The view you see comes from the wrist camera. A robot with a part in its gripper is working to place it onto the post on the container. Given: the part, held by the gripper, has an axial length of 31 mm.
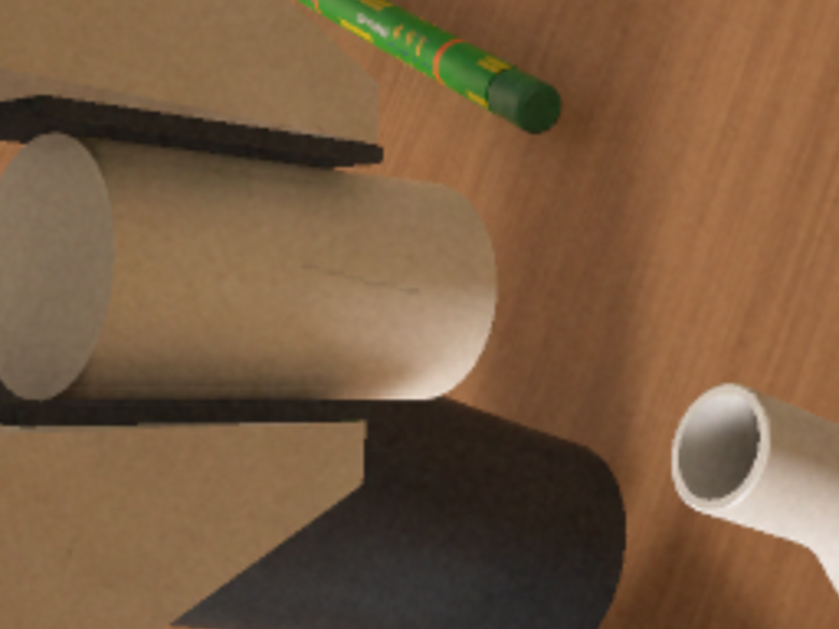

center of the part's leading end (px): (424, 290)
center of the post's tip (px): (718, 446)
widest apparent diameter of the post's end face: 133 px
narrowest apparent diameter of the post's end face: 94 px
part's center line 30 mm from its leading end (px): (59, 267)
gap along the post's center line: 36 mm
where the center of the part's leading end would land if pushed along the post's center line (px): (729, 408)

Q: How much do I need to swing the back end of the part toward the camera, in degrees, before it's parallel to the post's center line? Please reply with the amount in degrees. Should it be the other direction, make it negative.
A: -8

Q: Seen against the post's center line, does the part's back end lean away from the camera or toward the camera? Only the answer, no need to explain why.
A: toward

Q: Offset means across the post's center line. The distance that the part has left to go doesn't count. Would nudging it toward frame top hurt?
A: Yes

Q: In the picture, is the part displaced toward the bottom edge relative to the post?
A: No
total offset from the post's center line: 4 mm
